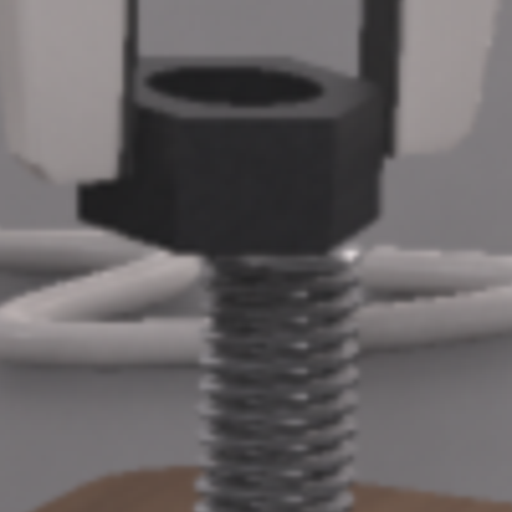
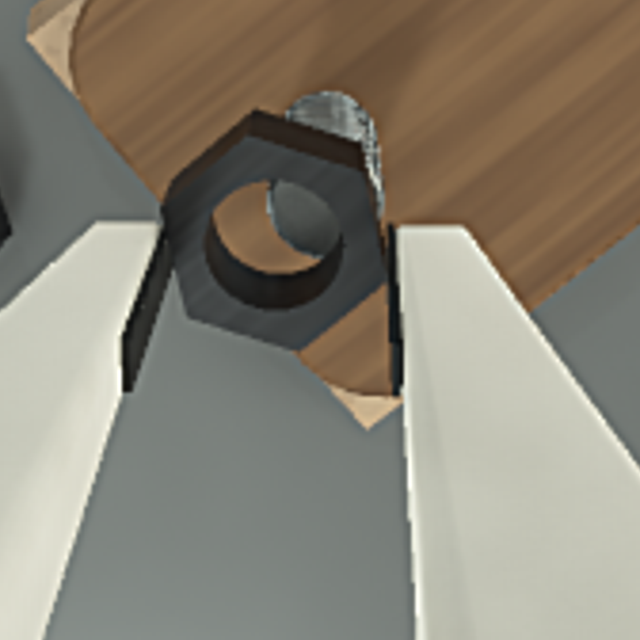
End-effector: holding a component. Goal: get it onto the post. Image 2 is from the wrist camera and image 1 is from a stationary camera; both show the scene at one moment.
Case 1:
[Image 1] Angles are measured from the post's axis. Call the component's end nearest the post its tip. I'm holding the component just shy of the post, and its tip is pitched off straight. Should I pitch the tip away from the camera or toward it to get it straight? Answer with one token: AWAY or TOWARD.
TOWARD
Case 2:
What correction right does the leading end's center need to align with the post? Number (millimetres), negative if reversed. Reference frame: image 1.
4
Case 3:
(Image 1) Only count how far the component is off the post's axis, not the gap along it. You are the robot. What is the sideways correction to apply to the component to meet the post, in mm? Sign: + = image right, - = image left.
+4 mm
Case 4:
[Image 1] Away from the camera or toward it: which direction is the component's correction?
Away from the camera.
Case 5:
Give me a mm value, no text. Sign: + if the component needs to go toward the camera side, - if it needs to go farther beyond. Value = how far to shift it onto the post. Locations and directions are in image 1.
-2
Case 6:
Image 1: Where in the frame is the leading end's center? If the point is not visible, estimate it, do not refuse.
[229, 222]
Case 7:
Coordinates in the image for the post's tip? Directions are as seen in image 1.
[283, 242]
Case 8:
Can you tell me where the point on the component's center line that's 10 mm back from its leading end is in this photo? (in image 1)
[234, 88]
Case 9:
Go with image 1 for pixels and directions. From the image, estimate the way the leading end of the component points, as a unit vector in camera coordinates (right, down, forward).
[-0.08, 0.95, 0.28]
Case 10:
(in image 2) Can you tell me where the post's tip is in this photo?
[325, 205]
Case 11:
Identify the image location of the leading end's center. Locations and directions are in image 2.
[279, 212]
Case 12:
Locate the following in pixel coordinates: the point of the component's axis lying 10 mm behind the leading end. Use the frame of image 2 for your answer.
[273, 246]
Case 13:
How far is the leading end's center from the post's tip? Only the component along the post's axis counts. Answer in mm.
2 mm
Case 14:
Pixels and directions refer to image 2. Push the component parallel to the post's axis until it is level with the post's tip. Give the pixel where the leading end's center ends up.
[279, 207]
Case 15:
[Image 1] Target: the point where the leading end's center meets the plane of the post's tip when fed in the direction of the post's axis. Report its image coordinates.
[228, 247]
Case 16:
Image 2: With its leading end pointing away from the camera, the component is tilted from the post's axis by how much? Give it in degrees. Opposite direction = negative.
-3
